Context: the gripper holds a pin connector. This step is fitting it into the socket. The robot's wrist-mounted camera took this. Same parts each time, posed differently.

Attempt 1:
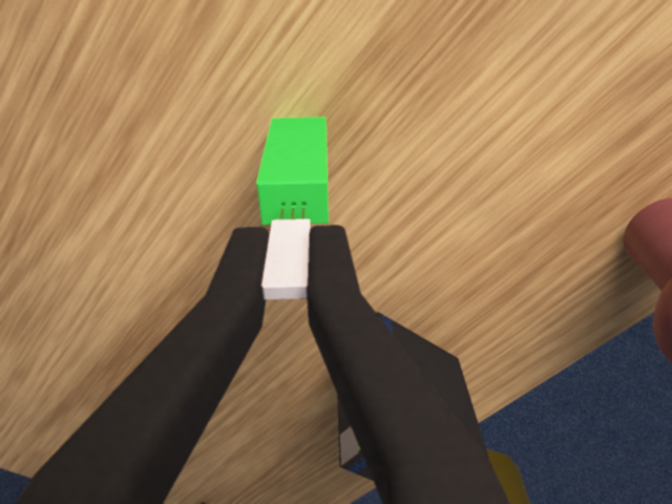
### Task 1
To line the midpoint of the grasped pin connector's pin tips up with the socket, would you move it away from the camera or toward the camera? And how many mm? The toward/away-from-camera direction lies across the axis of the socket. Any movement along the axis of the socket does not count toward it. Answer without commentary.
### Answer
0 mm
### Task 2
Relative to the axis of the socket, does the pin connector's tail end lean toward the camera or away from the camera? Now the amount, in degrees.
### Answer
0°
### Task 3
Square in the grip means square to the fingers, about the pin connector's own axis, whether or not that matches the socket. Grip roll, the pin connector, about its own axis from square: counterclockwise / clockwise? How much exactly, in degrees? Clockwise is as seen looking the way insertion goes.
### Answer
0°

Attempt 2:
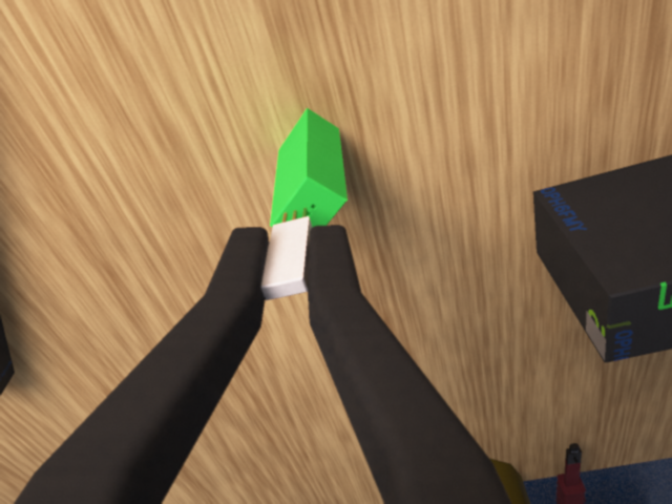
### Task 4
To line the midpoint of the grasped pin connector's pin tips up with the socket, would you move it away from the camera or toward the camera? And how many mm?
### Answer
Away, 2 mm
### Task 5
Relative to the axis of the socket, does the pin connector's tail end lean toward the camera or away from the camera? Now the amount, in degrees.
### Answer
Toward, 4°
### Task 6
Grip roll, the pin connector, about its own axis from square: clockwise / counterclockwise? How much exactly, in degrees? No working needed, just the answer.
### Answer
Counterclockwise, 15°

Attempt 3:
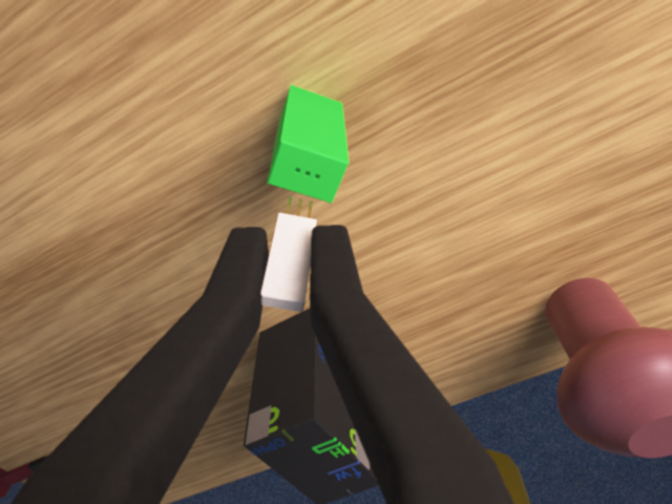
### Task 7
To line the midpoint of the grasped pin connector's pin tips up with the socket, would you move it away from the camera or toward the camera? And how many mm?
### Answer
Toward, 4 mm
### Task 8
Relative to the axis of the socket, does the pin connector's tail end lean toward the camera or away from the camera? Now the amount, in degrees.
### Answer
Away, 11°
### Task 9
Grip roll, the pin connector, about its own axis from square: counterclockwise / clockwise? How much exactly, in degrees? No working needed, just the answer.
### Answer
Clockwise, 11°
